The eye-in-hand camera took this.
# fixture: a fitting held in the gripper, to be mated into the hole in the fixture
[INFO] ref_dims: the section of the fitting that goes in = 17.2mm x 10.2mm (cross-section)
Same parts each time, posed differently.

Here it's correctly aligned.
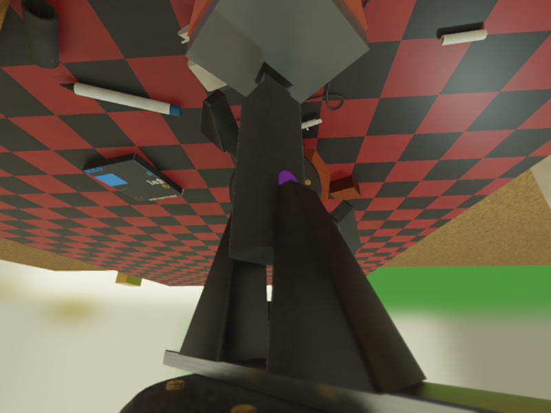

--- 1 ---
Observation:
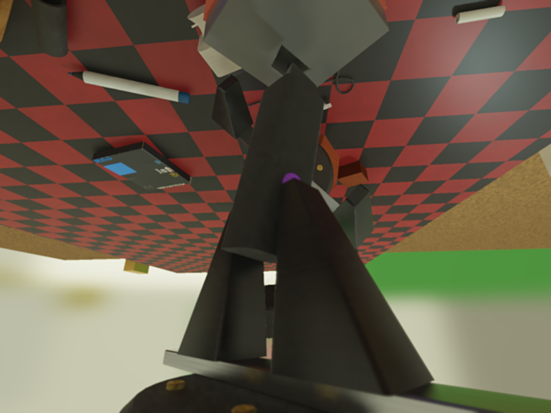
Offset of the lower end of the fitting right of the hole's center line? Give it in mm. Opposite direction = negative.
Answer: 4.6
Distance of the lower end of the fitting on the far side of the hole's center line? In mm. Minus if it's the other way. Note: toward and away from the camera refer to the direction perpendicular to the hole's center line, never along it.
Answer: -2.7
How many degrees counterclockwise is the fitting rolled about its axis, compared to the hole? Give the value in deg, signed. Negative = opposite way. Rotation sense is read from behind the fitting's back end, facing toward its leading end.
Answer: -1
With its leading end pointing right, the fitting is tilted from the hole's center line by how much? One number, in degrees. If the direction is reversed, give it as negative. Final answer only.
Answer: 12
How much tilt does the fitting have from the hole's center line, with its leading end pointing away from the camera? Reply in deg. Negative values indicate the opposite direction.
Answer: -1
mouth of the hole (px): (287, 66)
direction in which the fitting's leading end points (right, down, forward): [0.19, -0.92, 0.34]

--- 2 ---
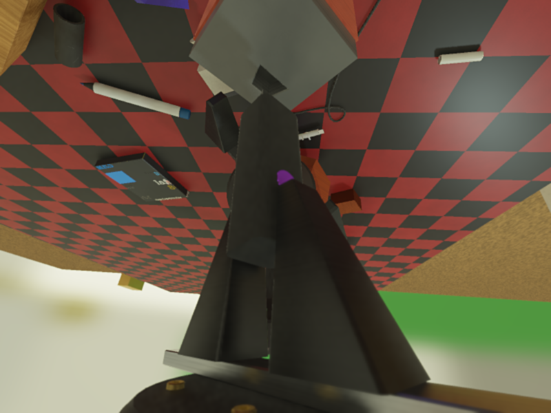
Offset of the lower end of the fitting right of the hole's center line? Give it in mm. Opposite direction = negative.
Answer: 2.7
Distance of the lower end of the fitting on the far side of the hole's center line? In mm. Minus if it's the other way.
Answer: 2.5
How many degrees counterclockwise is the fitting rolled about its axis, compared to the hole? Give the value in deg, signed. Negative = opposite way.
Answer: 0
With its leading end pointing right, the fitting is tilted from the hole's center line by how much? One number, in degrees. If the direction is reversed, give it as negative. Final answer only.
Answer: -4
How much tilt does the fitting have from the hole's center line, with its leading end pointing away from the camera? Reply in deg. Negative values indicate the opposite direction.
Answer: 6
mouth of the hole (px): (266, 84)
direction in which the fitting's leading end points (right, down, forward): [-0.01, -0.83, 0.55]

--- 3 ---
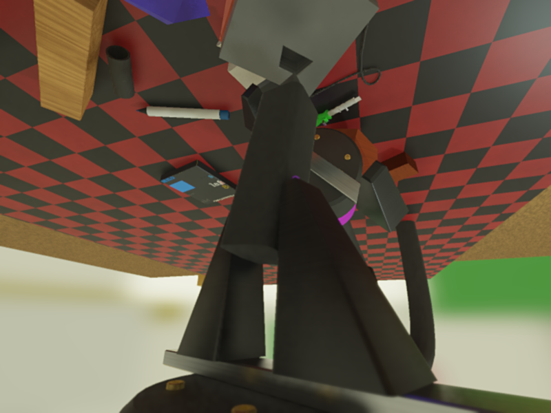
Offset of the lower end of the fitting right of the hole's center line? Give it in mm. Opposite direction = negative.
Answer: -0.2
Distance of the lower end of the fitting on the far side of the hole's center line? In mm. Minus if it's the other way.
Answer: -6.2
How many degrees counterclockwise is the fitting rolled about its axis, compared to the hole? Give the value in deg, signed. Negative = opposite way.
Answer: -32
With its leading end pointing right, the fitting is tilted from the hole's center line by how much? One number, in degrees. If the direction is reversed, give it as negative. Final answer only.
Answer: 9
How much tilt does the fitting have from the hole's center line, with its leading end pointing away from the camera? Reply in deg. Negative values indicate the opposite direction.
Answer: 1
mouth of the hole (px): (293, 63)
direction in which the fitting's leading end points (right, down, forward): [0.17, -0.89, 0.43]

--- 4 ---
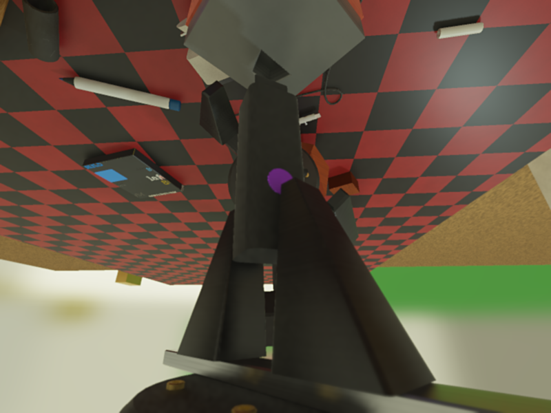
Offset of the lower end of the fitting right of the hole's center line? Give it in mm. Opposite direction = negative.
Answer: -0.4
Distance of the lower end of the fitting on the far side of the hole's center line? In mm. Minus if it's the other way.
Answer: 0.6
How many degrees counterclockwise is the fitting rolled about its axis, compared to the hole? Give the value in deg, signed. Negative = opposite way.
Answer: 18
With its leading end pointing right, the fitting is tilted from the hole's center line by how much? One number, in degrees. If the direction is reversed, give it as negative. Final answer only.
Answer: -2
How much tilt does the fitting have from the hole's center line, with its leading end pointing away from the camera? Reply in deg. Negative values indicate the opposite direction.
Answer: 0
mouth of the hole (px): (268, 71)
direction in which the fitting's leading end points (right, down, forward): [-0.03, -0.91, 0.42]

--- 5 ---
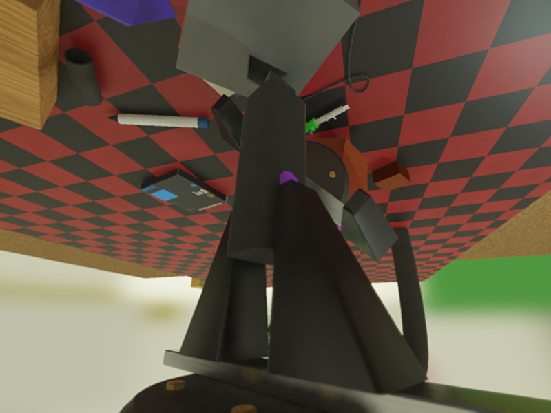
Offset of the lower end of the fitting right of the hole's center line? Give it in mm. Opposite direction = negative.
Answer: 6.6
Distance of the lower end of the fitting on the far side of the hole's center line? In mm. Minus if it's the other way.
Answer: 3.6
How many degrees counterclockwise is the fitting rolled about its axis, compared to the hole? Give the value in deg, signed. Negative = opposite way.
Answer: -14
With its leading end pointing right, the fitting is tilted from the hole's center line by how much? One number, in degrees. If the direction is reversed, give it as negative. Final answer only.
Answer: 2
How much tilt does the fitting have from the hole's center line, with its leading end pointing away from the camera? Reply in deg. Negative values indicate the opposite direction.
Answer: -1
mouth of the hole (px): (263, 74)
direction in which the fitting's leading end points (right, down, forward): [0.04, -0.91, 0.41]
